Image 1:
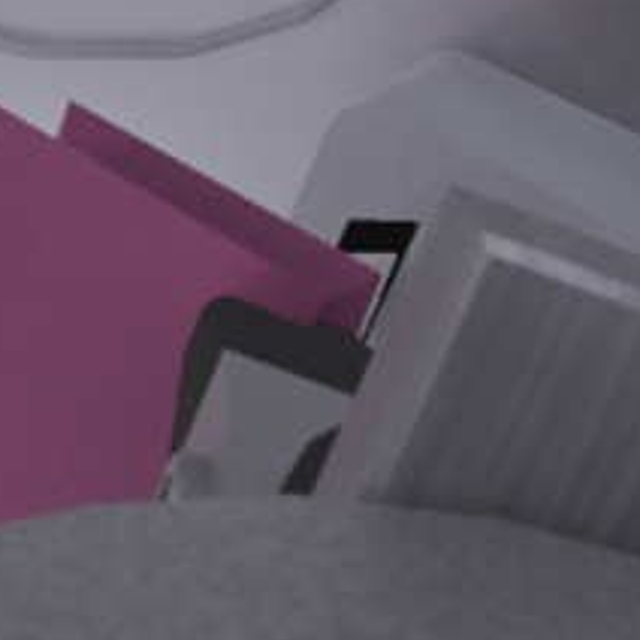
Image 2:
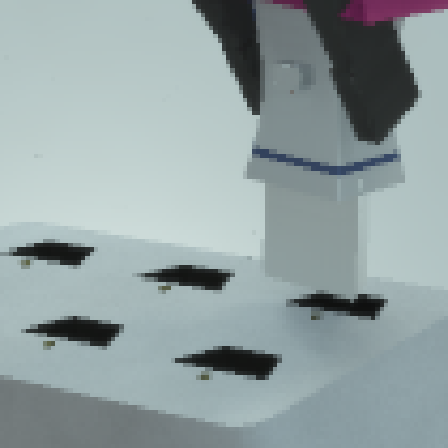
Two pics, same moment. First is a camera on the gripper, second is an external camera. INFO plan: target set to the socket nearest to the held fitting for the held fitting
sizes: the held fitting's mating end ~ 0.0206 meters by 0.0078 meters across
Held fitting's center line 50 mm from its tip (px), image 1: (142, 386)

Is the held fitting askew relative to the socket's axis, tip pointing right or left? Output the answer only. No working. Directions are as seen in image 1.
Right

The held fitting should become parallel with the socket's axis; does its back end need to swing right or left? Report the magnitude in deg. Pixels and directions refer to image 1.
Right, 5°

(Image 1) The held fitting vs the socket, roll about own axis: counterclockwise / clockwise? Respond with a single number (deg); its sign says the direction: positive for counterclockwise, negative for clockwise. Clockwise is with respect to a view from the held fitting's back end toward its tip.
2

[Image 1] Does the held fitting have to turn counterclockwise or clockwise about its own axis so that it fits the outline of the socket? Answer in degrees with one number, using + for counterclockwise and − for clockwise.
-2

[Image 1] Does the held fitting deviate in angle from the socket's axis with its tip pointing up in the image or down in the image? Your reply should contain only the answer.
Down

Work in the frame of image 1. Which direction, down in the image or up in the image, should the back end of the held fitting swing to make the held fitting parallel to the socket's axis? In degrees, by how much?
Down, 9°
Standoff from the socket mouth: 3 mm
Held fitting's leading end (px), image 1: (341, 310)
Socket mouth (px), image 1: (358, 277)
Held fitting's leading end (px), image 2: (323, 283)
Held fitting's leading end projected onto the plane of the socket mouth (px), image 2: (326, 299)
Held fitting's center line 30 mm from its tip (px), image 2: (327, 117)
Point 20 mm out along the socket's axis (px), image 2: (325, 195)
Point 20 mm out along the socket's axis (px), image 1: (307, 327)

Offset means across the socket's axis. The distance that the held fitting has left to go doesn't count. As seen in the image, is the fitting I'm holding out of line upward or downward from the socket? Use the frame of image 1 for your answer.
downward
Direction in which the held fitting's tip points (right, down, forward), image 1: [0.52, 0.03, 0.85]

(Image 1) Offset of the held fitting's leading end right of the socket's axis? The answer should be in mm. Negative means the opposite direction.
-1

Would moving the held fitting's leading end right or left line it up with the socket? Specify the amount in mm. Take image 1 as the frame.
Right, 1 mm
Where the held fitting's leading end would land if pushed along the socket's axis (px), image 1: (348, 302)
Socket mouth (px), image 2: (343, 302)
